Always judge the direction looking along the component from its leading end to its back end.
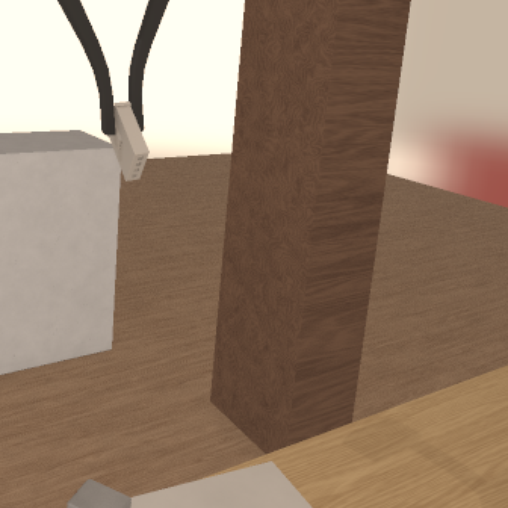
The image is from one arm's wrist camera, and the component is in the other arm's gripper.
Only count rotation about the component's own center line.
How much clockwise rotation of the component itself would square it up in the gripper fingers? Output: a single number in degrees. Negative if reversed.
8

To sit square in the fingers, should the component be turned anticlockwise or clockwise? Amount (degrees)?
clockwise, 8°
